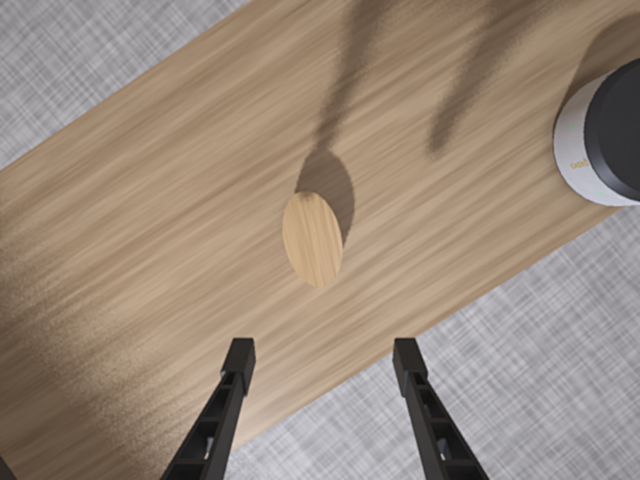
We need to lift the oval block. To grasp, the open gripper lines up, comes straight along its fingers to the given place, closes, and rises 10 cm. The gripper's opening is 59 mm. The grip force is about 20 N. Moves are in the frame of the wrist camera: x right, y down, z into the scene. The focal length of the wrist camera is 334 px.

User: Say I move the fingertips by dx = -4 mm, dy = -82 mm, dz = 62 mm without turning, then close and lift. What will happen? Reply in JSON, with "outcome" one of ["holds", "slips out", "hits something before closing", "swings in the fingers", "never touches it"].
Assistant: {"outcome": "slips out"}
